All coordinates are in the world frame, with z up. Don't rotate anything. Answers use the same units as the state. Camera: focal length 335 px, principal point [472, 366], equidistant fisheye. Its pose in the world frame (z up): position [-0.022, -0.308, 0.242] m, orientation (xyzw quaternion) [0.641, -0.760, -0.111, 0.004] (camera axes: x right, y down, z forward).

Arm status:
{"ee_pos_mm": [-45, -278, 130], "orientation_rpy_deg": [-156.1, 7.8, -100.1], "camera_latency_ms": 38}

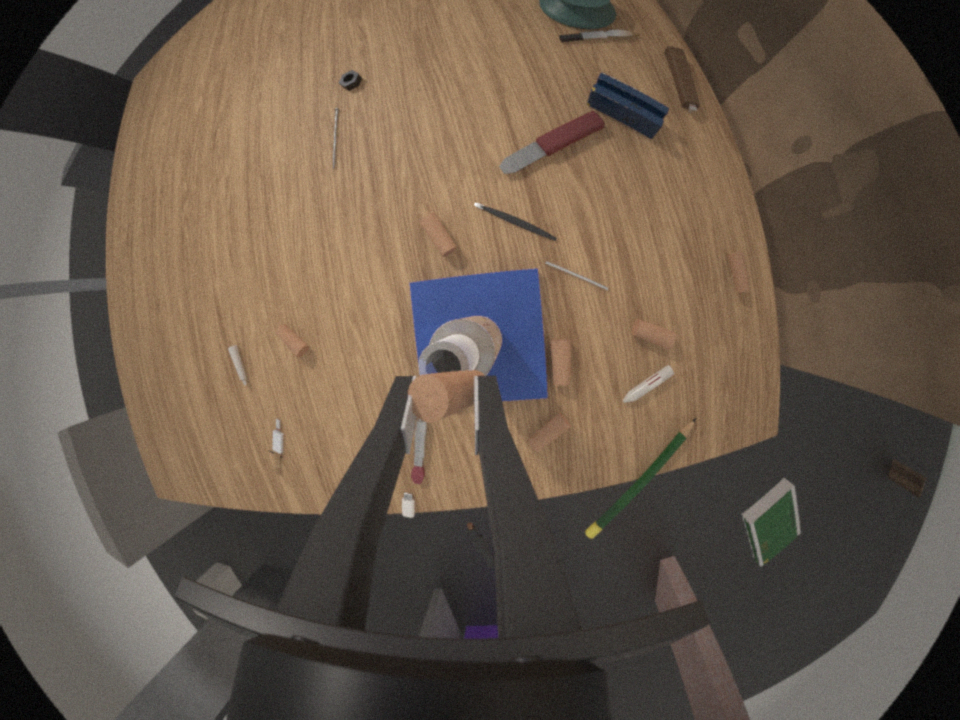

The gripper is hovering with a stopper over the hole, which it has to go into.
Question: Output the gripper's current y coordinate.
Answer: -278 mm
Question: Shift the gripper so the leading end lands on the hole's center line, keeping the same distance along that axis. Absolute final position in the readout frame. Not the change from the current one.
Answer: [-36, -266, 130]
